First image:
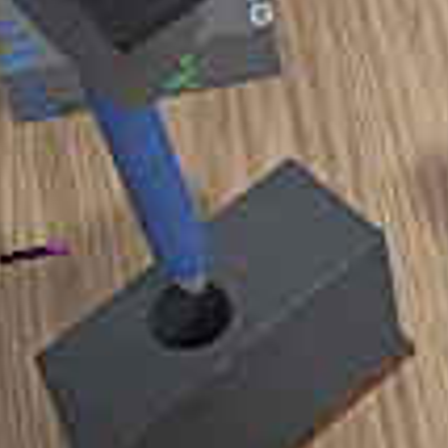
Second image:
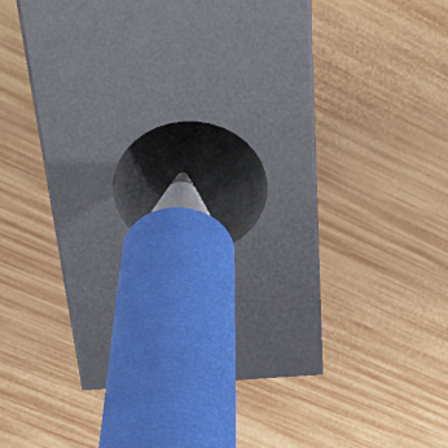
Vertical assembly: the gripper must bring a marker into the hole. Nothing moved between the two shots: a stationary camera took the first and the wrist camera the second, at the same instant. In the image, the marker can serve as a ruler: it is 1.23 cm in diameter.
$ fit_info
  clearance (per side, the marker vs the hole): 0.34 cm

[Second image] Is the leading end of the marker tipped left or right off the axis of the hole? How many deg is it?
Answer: 1 degree right

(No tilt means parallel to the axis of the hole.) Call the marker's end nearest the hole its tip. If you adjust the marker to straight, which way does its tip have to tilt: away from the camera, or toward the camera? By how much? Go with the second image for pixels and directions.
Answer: Away from the camera, 3 degrees

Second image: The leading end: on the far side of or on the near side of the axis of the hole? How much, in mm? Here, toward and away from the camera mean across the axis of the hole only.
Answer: 3.6 mm to the near side

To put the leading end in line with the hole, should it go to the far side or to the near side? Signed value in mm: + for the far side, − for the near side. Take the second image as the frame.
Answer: 3.6
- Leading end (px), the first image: [198, 296]
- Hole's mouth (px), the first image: [189, 314]
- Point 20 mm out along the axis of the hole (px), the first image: [175, 264]
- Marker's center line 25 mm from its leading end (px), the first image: [174, 235]
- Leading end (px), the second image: [182, 176]
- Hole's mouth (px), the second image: [190, 189]
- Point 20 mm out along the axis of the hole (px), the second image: [188, 282]
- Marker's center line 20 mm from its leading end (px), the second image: [177, 279]
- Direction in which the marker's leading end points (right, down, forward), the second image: [-0.03, -0.57, 0.82]
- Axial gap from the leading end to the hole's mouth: 3.0 mm
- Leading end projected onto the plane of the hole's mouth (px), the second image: [183, 164]
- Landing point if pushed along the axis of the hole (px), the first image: [200, 303]
